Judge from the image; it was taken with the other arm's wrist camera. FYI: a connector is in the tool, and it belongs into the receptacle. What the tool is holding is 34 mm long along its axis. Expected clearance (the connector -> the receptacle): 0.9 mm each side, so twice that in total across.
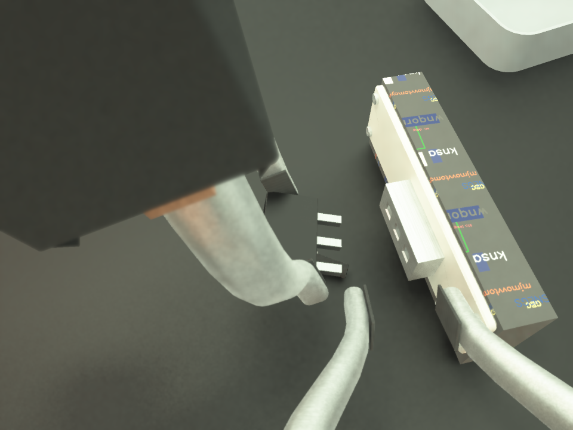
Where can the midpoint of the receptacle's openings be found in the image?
(396, 231)
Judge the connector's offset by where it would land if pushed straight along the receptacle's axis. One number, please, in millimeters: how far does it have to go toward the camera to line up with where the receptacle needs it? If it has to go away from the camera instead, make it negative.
-18.7 mm
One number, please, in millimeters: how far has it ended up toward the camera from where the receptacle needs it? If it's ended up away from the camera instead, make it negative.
+18.7 mm
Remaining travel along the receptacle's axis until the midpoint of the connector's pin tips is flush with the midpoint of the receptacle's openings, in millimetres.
31.8 mm
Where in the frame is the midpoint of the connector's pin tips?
(340, 245)
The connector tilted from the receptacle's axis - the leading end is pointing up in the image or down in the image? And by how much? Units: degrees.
down, 18°
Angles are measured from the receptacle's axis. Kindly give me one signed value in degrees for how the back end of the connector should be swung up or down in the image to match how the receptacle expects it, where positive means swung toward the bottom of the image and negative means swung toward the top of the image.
+18°
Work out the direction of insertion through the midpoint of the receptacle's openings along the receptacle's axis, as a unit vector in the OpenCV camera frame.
[0.98, -0.19, 0.10]
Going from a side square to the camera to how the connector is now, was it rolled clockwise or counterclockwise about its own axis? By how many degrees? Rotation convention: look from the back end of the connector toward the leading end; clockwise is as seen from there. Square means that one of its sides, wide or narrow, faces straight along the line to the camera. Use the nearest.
counterclockwise, 30°
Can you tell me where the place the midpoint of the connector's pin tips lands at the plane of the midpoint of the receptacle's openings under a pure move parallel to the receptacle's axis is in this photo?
(411, 231)
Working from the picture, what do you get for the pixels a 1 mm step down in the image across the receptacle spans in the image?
2.1
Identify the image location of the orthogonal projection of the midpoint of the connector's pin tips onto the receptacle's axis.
(332, 244)
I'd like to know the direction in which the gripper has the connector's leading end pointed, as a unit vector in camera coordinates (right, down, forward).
[0.99, 0.13, 0.10]
